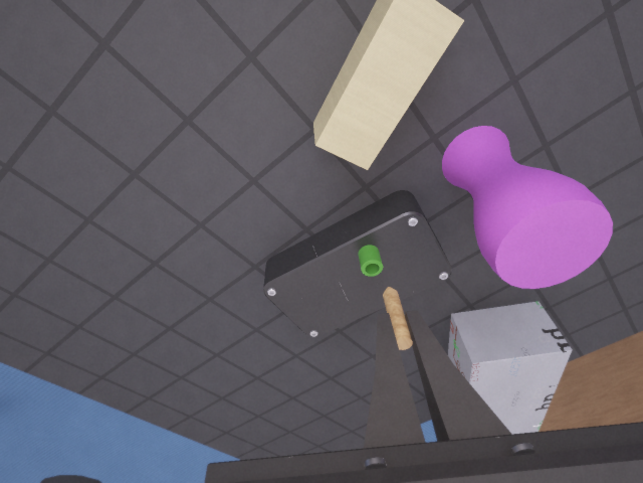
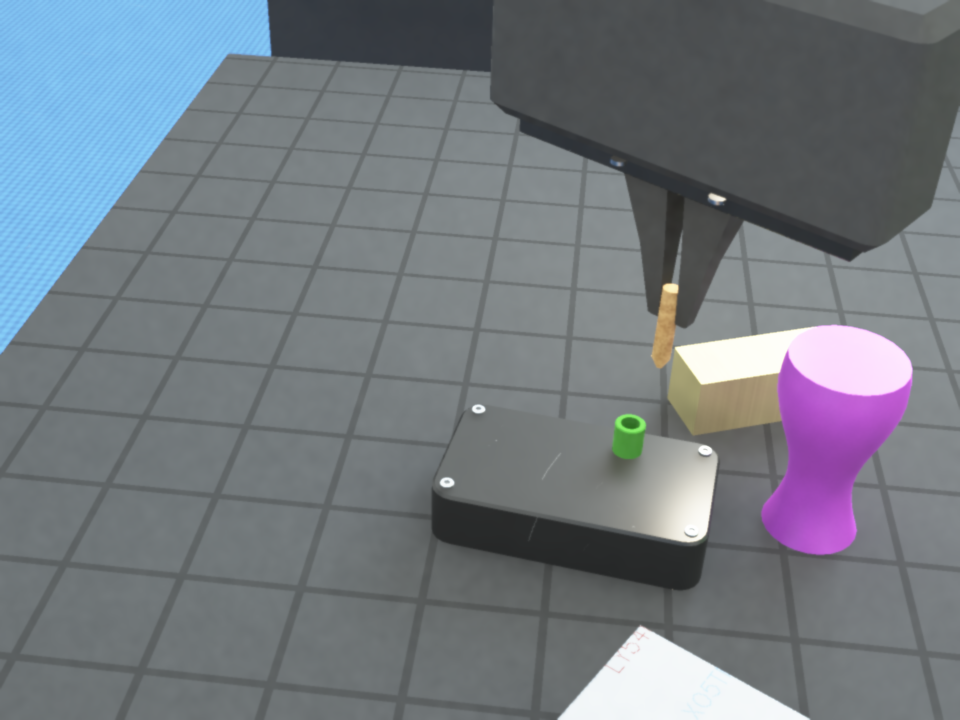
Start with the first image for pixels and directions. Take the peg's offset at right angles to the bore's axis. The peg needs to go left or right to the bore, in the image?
Left
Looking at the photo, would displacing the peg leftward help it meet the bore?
Yes
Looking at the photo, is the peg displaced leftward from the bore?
No
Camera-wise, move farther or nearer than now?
Farther
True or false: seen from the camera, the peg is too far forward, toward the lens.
True
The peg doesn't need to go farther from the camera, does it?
Yes, it does.
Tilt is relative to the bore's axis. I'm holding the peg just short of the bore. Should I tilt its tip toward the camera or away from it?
Toward the camera.
